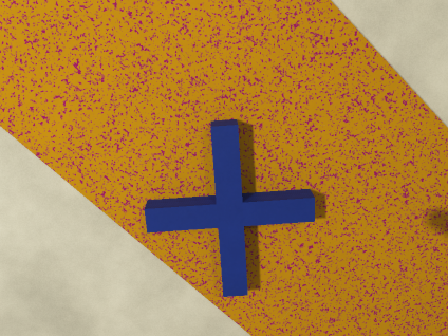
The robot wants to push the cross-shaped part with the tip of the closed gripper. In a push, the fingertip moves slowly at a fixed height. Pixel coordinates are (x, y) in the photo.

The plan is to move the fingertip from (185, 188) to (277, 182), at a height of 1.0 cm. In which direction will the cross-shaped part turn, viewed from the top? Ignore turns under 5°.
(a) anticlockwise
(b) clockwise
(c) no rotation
b

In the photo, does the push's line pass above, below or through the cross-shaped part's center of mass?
Above it
